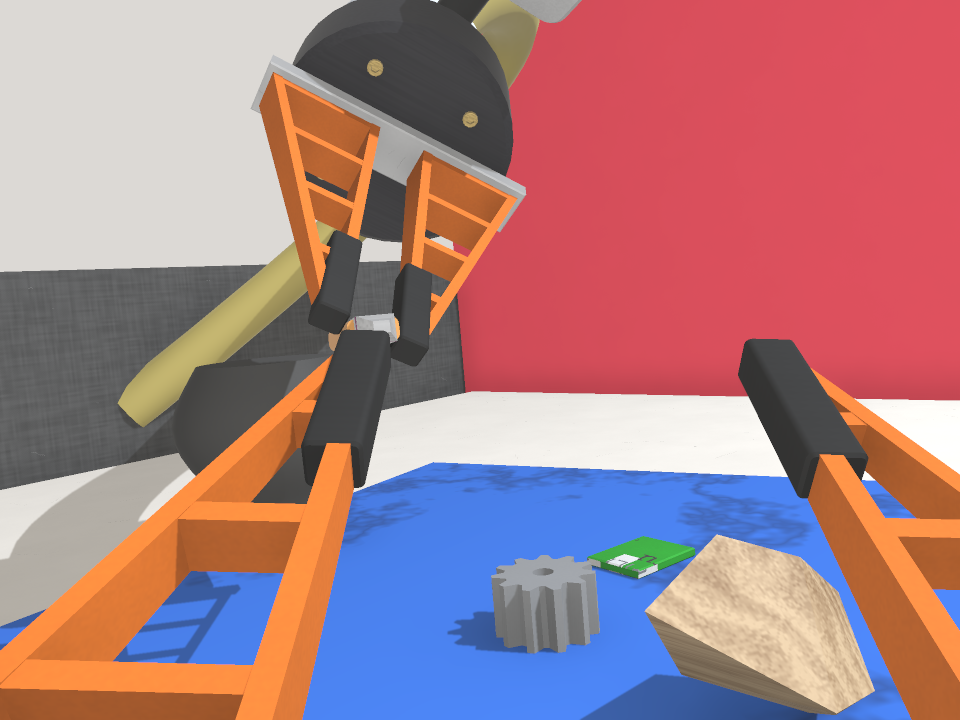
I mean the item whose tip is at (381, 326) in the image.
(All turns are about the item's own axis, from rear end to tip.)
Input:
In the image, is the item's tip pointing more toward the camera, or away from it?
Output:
toward

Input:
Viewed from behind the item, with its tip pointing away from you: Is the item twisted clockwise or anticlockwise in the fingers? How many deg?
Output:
clockwise, 28°

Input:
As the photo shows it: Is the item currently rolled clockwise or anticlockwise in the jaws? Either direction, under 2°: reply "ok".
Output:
anticlockwise
